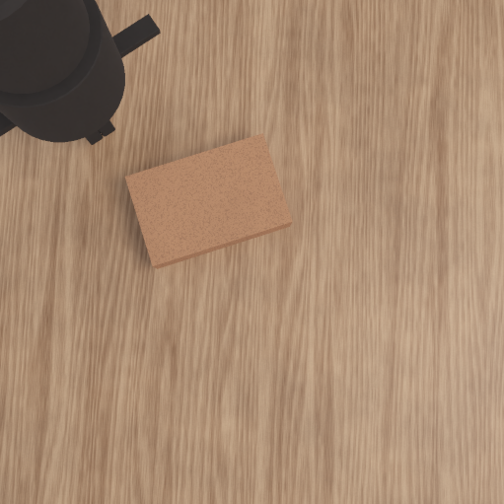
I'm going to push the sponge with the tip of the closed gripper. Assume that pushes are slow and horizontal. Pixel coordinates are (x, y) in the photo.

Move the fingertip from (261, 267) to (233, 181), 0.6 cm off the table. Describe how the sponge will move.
It slides, and turns counterclockwise by about 40° (seen from above).
